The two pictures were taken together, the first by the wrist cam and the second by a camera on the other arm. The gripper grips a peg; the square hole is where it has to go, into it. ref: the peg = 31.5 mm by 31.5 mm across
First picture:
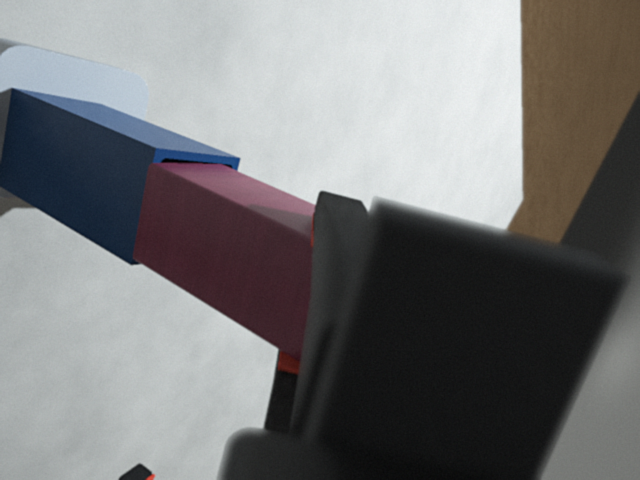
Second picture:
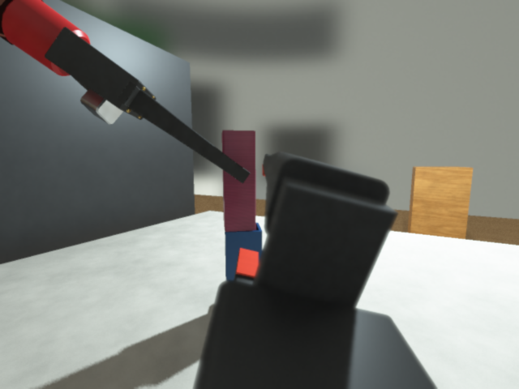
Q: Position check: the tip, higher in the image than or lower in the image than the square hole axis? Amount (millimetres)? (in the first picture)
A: 1.8 mm lower
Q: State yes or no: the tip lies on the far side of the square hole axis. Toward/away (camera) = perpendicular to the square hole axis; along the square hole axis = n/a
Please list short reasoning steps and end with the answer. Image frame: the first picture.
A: The first picture: tip at [180, 210], square hole at [189, 208]
The second picture: tip at [239, 226], square hole at [242, 227]
Let g be the gap along the axis, d the offset away from the first picture's camera, and s the offset downward in the first picture
s ≈ 1.8 mm
In the first picture it looks -2.2 mm out along the axis: 0.73 g + 0.69 d = -2.2
In the second picture it looks 0.3 mm out along the axis: 0.97 g - 0.07 d - 0.24 s = 0.3
Solving: g = 0.5 mm, d = -3.7 mm
Answer: no
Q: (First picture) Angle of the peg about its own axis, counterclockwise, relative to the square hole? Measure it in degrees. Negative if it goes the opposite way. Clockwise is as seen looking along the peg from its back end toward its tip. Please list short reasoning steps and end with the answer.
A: Across its tip, its midline runs from [171, 255] to [189, 163]
Matched to the square hole, that would run from [169, 255] to [191, 163]
So it's rolled about 3° counterclockwise
Answer: 3
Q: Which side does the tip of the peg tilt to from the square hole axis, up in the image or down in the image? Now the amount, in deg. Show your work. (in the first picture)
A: Tip at [180, 210]
50 mm back along its center line: [298, 271]
If it were straight, that would be at [299, 268]
The difference has a component of 3.0 px down in the image
At about 3.58 px/mm, that's 3.0 / 3.58 = 0.8 mm
Its back end leans asin(0.8 / 50) = 1° that way, so its tip points up in the image
Answer: 1° up
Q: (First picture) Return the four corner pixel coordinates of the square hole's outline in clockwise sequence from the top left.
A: [161, 157], [233, 164], [212, 250], [139, 256]
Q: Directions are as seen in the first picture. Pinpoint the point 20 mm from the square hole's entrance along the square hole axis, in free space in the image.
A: [232, 229]
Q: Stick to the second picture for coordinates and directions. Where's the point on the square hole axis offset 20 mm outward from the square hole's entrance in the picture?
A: [242, 208]
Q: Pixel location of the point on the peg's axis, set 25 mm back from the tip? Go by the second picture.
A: [238, 203]
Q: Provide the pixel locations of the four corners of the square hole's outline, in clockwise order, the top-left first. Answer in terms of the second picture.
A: [227, 223], [256, 223], [259, 230], [227, 231]
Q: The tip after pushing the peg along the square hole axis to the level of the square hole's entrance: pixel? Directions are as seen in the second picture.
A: [239, 227]
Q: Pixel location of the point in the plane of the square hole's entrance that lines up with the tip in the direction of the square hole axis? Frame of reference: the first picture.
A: [179, 209]
